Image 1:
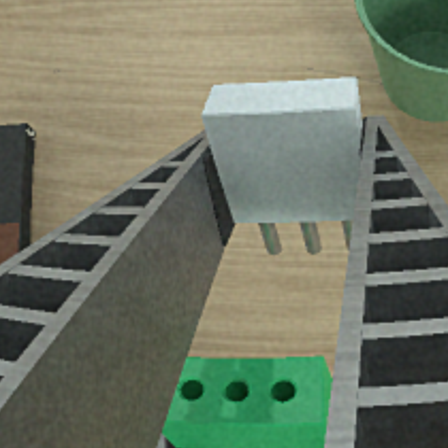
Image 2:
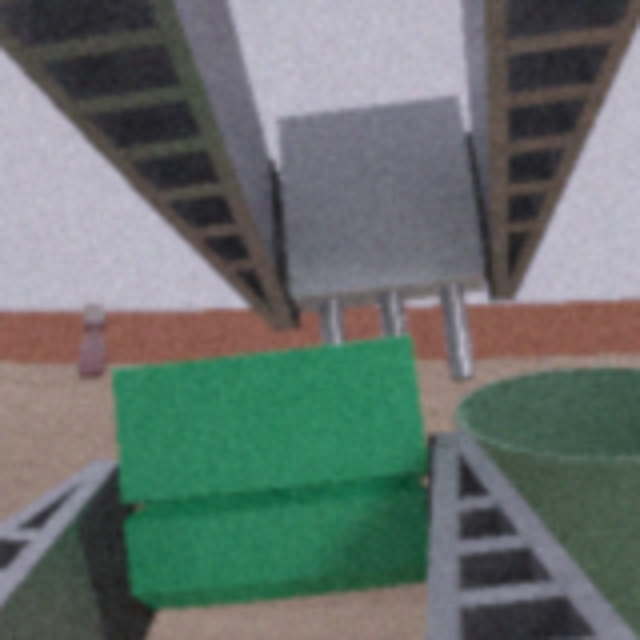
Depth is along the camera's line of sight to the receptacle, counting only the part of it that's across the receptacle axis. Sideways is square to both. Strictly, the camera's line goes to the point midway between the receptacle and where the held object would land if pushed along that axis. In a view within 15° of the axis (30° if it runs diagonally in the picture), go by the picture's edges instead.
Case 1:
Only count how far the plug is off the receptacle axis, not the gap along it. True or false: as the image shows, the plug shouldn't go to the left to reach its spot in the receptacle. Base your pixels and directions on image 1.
False
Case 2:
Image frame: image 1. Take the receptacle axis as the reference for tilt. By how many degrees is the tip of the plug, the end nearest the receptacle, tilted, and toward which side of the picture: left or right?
1.6° to the left
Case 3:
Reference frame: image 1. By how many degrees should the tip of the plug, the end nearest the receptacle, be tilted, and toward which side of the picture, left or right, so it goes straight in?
1.6° to the right
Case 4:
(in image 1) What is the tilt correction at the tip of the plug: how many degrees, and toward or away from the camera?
2.4° away from the camera
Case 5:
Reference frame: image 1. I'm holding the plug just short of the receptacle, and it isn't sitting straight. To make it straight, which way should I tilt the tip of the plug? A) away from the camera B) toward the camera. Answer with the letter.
A
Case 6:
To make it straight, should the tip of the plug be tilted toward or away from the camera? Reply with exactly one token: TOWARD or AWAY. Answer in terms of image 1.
AWAY
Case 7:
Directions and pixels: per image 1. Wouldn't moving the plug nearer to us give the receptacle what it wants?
Yes
